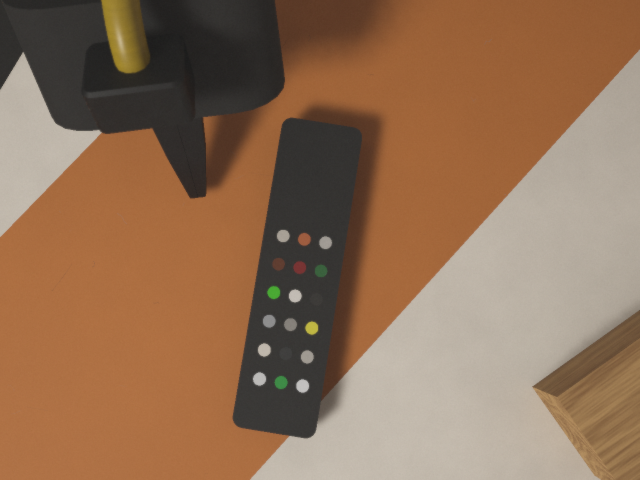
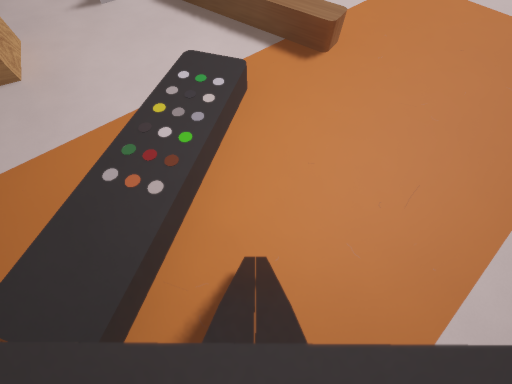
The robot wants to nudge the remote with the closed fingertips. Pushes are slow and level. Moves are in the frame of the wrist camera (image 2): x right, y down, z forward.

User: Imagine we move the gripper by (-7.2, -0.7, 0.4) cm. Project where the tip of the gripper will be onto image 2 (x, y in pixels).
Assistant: (96, 243)

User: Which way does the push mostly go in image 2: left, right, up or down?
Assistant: left

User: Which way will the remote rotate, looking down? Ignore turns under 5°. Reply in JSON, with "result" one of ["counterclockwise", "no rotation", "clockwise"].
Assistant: {"result": "clockwise"}
